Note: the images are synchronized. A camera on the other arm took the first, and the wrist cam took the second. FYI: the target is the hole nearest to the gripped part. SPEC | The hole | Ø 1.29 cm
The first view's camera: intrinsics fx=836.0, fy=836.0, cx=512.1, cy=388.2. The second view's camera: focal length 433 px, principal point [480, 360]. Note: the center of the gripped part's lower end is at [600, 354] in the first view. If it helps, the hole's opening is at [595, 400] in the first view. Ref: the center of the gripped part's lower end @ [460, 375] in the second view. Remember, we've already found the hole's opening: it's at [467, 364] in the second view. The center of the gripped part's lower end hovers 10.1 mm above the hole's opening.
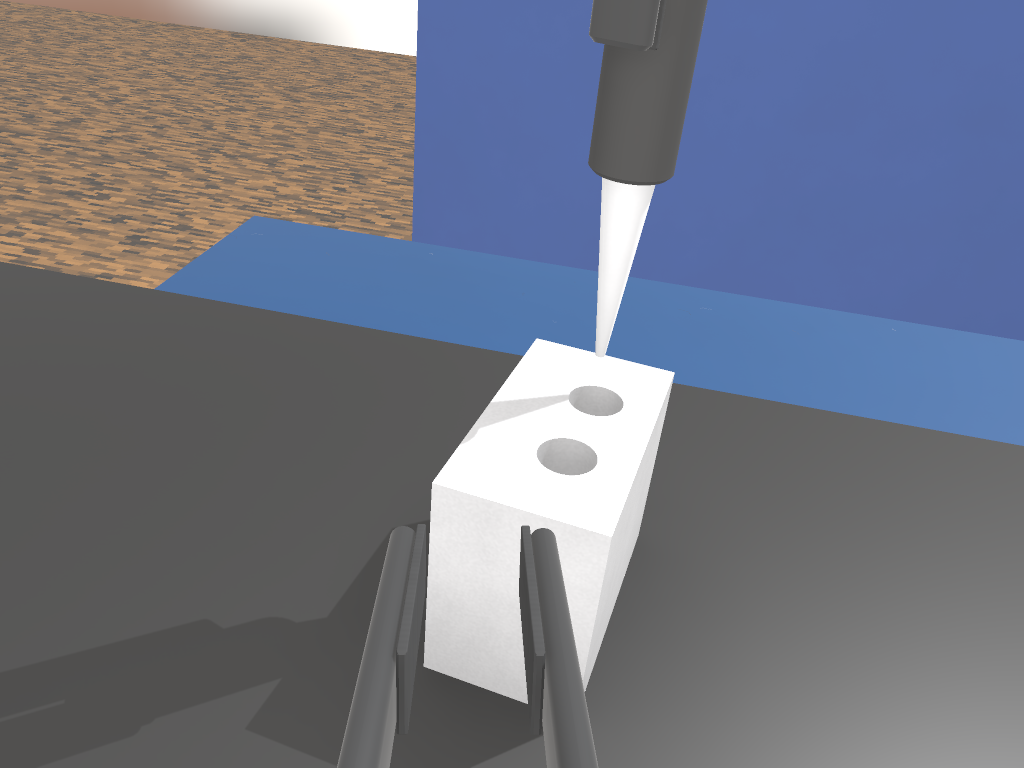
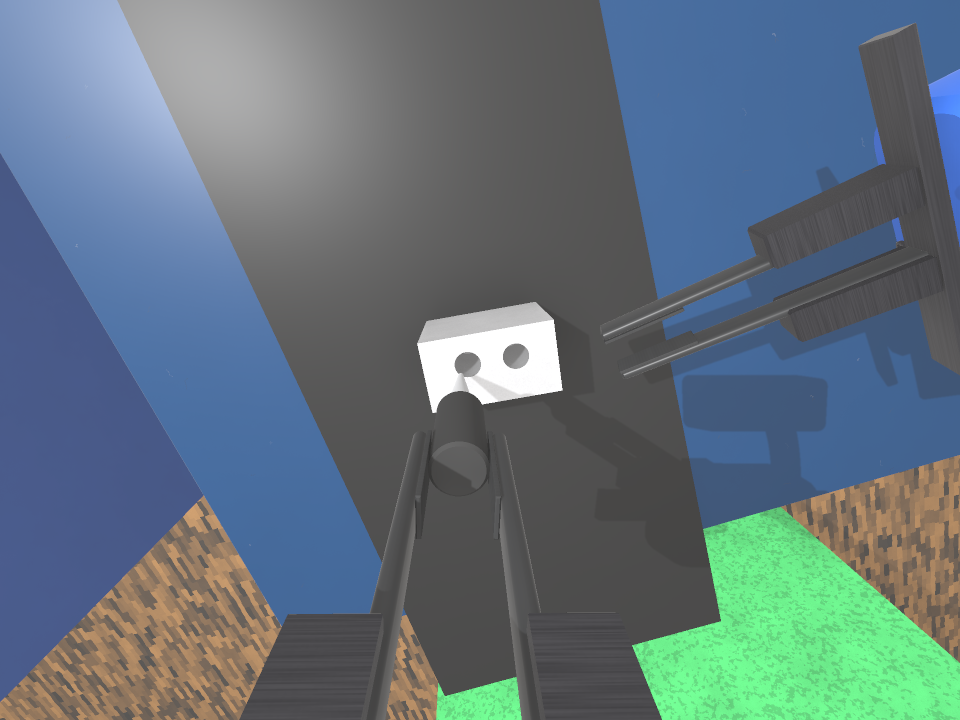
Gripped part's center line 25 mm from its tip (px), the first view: [616, 254]
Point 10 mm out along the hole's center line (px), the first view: [602, 363]
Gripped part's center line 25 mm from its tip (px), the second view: [460, 394]
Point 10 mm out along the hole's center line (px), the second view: [467, 371]
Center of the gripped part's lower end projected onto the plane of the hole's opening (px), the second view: [461, 368]
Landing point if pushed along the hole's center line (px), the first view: [594, 391]
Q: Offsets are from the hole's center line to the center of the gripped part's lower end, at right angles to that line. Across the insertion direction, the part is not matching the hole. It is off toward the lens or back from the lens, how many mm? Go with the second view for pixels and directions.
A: Back from the lens, 2.0 mm.
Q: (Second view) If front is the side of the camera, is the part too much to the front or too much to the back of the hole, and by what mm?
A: Too much to the back, 2.0 mm.
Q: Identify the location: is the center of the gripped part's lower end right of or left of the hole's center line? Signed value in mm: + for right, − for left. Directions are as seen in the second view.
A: -3.3
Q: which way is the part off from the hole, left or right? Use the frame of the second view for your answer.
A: left
